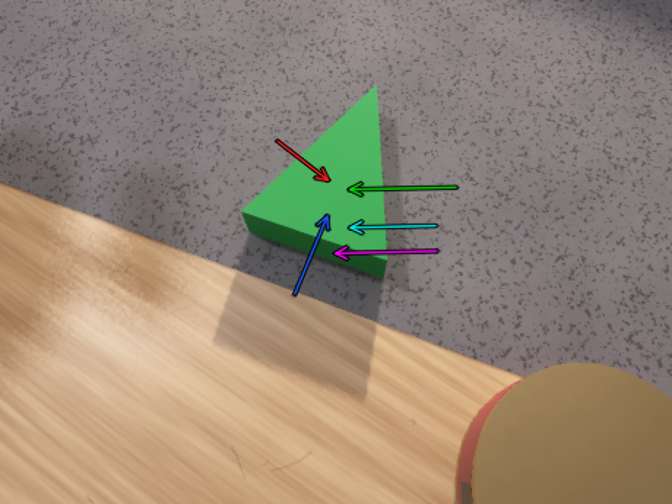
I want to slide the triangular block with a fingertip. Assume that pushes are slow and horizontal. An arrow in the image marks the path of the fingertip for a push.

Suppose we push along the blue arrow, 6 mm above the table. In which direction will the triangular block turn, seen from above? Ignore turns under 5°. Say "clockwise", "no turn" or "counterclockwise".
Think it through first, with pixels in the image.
The push goes from (294, 294) to (327, 216).
In the image, it goes mostly up.
The center of mass is at (336, 191). Projected to the push's height, it's at (336, 197).
The push's line passes through the center of mass.
Pushing up, through the center of mass, slides it with almost no turn.
Answer: no turn
